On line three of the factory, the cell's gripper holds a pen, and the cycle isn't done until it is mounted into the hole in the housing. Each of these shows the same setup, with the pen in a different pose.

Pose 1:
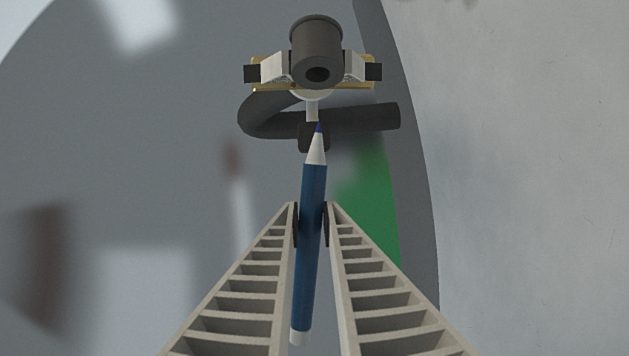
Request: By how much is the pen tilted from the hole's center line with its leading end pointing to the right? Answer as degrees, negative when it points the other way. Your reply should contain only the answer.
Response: 7
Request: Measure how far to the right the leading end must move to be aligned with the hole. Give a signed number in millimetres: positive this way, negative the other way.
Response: 0.3
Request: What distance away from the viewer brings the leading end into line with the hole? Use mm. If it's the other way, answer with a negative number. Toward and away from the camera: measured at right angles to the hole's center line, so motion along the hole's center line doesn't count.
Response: -9.5
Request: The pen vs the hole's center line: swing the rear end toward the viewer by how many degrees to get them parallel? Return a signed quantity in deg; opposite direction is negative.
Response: 20
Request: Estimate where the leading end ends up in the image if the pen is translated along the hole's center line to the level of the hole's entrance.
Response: (317, 87)
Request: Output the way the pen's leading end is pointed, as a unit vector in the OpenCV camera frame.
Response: [0.09, -0.99, -0.06]

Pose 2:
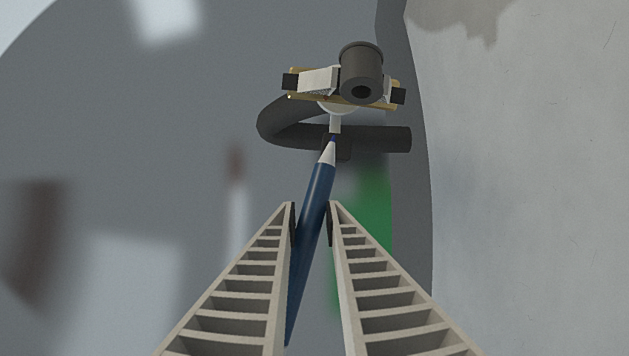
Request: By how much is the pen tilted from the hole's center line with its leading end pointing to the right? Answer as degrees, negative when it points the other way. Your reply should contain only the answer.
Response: 9
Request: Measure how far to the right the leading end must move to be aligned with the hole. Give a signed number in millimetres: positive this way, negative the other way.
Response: 13.6
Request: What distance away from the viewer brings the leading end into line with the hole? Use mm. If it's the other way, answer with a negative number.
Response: -3.9
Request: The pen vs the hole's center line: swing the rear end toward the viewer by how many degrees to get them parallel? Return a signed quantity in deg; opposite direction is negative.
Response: -2
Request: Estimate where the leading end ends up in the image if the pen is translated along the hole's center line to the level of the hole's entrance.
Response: (337, 95)
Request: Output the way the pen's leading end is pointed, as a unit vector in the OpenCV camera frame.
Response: [0.26, -0.90, 0.35]

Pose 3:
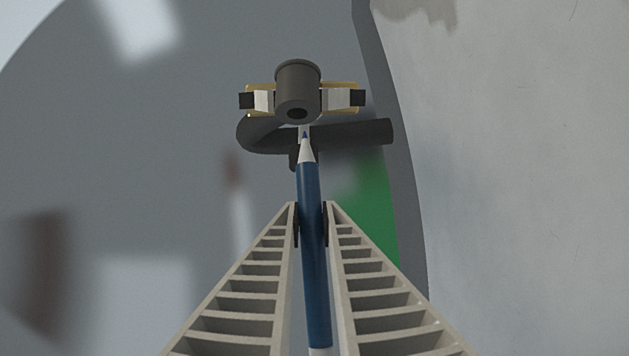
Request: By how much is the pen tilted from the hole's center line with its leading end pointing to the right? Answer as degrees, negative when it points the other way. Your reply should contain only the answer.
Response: -3
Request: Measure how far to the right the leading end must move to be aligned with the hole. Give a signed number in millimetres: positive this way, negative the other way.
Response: -3.6
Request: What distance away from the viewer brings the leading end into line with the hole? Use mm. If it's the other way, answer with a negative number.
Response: 1.5
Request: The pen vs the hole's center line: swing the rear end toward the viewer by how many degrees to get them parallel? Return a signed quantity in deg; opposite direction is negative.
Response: 1
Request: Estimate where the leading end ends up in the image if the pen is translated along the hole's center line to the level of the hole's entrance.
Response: (304, 112)
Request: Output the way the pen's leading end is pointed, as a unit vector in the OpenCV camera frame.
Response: [-0.08, -0.94, 0.32]

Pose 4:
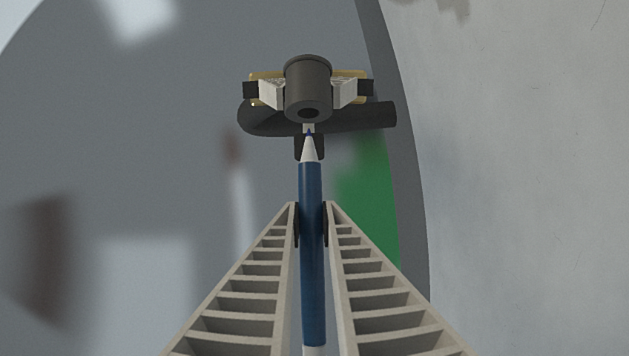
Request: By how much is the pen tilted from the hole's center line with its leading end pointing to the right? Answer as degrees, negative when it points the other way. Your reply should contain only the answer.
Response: 0
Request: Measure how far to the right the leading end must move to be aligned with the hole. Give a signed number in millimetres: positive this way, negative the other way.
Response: 0.0
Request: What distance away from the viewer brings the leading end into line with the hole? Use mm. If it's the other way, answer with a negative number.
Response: 0.0
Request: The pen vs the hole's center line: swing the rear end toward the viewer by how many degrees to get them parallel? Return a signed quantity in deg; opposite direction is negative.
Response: 0
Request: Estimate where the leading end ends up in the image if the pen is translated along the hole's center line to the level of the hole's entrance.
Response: (308, 113)
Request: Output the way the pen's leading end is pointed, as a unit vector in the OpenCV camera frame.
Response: [-0.03, -0.97, 0.25]

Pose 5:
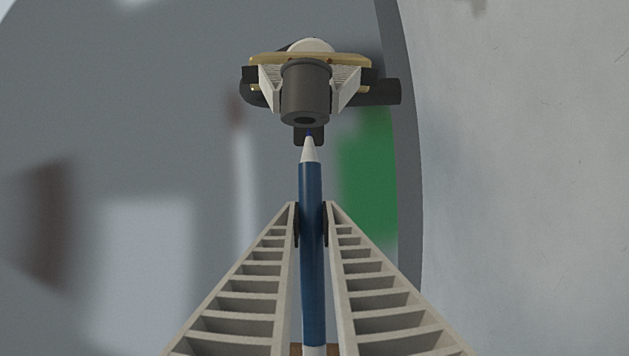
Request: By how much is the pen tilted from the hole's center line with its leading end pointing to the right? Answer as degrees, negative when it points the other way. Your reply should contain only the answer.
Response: -2
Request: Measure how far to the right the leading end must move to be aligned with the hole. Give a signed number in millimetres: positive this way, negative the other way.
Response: -2.0
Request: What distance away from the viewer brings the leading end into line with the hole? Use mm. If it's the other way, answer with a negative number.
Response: -1.3
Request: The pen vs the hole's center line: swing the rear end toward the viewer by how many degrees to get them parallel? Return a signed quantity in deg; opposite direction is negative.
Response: -8
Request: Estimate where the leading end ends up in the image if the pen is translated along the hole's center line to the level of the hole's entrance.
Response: (309, 121)
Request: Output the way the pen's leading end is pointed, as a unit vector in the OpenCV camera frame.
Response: [-0.03, -0.97, 0.25]

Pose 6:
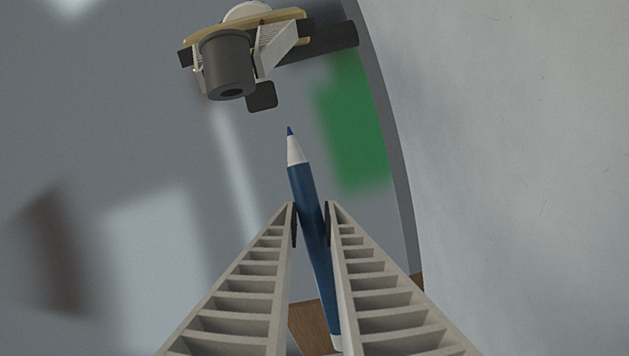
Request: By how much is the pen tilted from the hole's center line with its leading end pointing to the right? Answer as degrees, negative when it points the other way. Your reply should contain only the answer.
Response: -1
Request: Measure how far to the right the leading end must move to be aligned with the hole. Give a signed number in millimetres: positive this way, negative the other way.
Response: -23.5
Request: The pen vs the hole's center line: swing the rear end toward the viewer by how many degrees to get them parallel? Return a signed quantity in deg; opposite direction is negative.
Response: -7
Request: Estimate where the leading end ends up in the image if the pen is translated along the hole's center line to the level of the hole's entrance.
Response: (279, 81)
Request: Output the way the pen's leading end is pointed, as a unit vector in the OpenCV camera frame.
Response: [-0.24, -0.97, 0.06]

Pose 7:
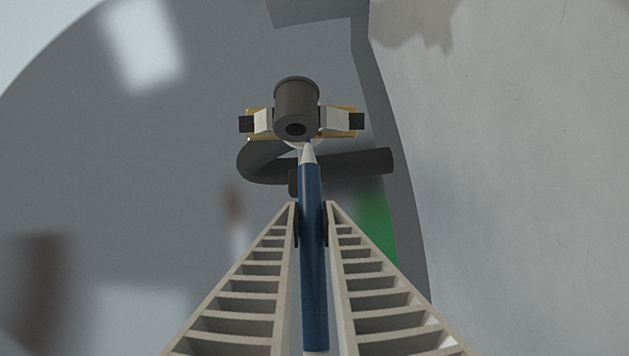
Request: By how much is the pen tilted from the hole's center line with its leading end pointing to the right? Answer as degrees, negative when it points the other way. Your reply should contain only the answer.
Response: -1
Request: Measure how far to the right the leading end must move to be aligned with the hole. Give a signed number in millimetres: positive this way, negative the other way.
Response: -6.3
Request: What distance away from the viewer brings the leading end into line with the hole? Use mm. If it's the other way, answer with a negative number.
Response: -1.2
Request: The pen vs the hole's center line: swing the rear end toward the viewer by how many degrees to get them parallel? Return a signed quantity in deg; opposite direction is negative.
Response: 0
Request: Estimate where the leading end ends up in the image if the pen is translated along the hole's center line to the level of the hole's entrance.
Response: (307, 131)
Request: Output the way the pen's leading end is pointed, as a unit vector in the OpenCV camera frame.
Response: [-0.04, -0.89, 0.45]

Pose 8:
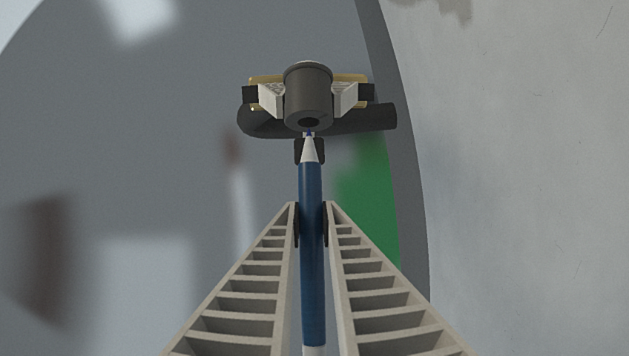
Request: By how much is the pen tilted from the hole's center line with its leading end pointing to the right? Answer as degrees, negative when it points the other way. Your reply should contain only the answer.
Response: 0
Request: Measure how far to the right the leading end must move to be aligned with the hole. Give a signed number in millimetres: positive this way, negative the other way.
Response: 0.0
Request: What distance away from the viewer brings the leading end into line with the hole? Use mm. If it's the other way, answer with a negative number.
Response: -0.1
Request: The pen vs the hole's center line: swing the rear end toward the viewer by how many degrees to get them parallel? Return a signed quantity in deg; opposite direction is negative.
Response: 0
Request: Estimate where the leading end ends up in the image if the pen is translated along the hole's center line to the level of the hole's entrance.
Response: (308, 122)
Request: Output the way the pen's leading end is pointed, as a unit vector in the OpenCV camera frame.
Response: [-0.03, -0.97, 0.25]
